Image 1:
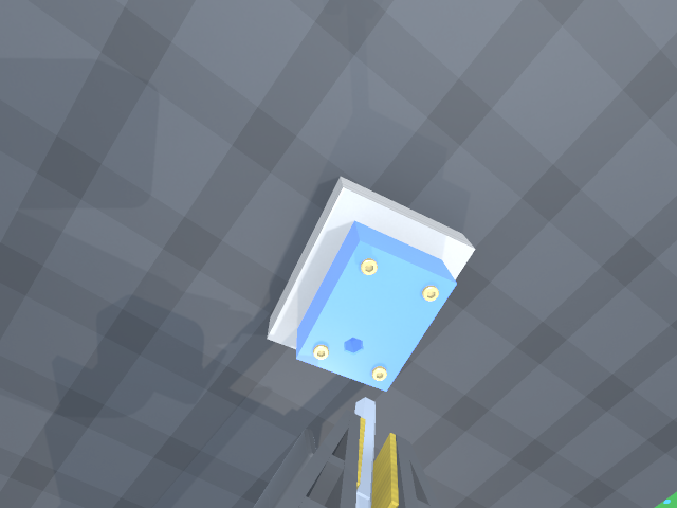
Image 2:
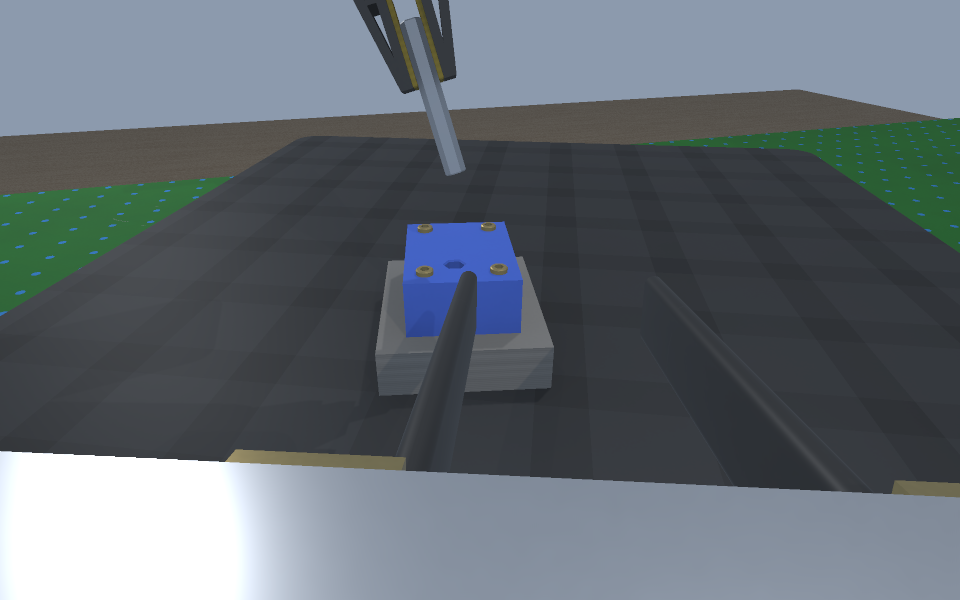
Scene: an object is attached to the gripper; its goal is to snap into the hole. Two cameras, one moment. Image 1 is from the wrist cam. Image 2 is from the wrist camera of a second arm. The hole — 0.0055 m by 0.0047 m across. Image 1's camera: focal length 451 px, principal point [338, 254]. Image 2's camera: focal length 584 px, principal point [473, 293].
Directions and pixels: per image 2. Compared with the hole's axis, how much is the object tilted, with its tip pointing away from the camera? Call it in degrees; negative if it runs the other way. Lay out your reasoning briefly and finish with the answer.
If it were straight, the object would be seen about 74° from end-on
It's seen about 85° from end-on
Its back end leans 85 - 74 = 11° away from the camera, so its tip points towards the camera
Final answer: -11
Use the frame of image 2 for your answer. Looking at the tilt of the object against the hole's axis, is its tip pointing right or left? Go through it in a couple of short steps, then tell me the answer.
Tip at [456, 173]
30 mm back along its center line: [418, 48]
If it were straight, that would be at [453, 41]
The difference has a component of 36.5 px left
At about 4.38 px/mm, that's 36.5 / 4.38 = 8.3 mm
Its back end leans asin(8.3 / 30) = 16° that way, so its tip points right
Final answer: right
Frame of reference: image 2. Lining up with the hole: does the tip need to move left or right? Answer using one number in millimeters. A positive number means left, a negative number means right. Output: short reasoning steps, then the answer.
Tip at [456, 173], hole at [454, 264]
Gap along the axis ≈ 24.7 mm
Pushed straight in, it lands at [457, 263]
Its miss has a component of 3.1 px right
Scale that way ≈ 3.74 px/mm
Offset = 3.1 / 3.74 = 0.8 mm
Final answer: 0.8
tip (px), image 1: [366, 406]
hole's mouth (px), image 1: [353, 346]
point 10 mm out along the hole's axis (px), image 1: [356, 368]
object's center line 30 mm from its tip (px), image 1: [358, 483]
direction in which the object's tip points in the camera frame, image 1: [0.10, -0.11, 0.99]
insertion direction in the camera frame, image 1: [-0.06, -0.40, 0.91]
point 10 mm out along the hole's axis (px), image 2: [453, 229]
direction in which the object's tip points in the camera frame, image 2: [0.29, 0.92, 0.28]
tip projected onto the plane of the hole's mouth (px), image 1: [356, 346]
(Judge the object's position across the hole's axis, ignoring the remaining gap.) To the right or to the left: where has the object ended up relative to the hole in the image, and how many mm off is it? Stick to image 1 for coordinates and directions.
To the right, 0.9 mm
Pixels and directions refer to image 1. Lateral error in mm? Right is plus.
0.9 mm
